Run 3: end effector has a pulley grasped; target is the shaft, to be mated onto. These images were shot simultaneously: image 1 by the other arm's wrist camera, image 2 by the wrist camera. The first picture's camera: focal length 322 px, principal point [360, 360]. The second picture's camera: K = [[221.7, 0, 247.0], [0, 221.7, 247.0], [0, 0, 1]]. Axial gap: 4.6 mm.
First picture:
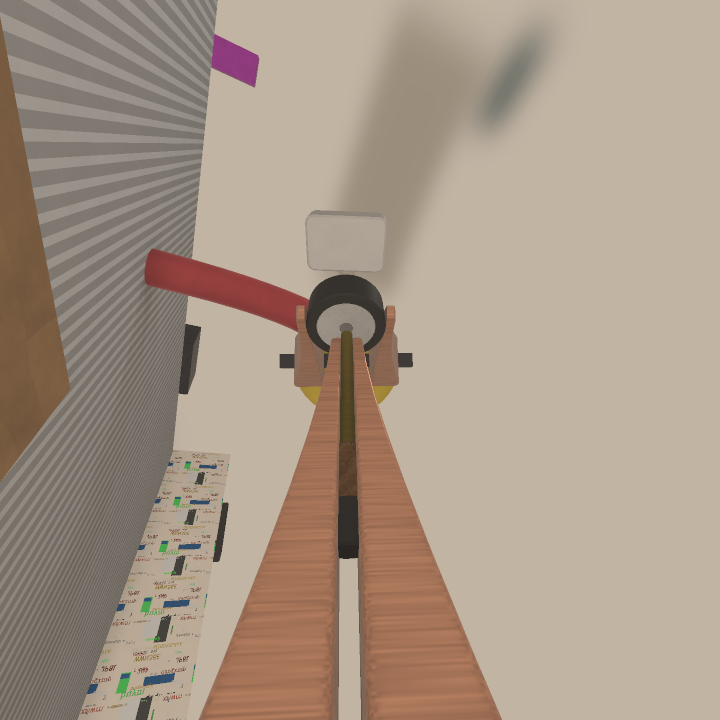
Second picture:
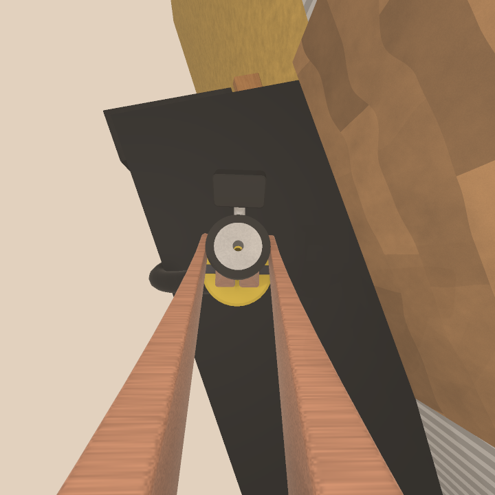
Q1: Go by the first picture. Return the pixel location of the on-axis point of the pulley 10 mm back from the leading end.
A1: [346, 313]

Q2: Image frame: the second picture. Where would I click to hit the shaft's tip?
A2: [237, 251]

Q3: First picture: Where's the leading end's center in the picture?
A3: [346, 328]

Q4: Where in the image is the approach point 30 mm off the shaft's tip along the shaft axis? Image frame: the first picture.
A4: [346, 293]

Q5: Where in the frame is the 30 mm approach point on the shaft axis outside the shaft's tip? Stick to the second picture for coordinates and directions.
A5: [237, 240]

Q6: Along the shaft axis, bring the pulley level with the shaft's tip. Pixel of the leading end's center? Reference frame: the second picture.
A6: [238, 252]

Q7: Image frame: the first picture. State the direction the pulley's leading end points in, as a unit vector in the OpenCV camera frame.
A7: [0.03, 0.69, -0.72]

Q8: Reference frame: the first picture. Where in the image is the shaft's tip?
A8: [346, 334]

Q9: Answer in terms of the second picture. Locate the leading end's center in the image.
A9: [238, 250]

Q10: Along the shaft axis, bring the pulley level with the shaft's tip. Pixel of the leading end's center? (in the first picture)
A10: [346, 335]
